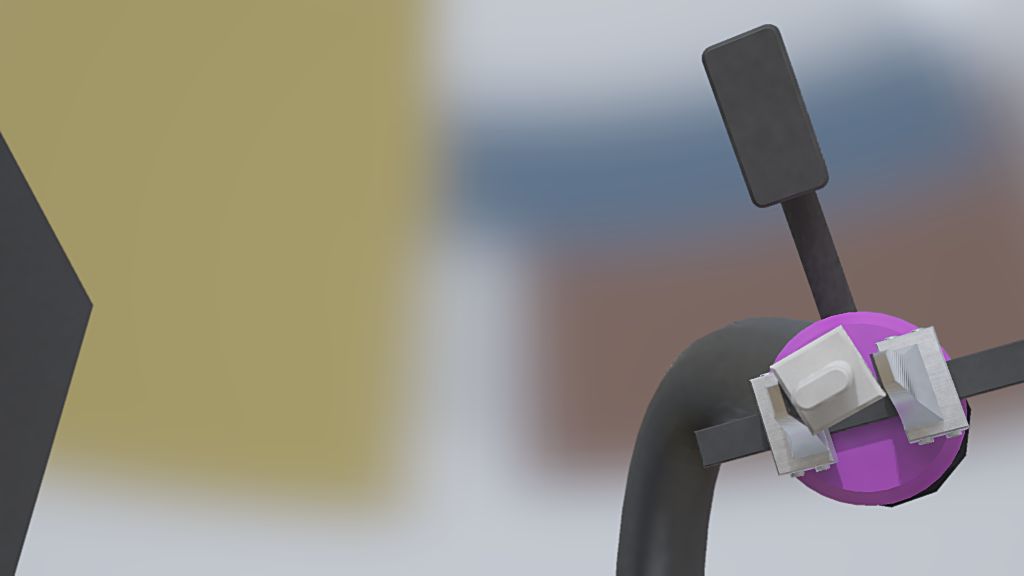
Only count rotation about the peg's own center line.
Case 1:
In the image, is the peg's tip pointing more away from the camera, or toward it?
toward

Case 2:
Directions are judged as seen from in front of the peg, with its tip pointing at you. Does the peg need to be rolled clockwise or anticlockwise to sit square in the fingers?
clockwise
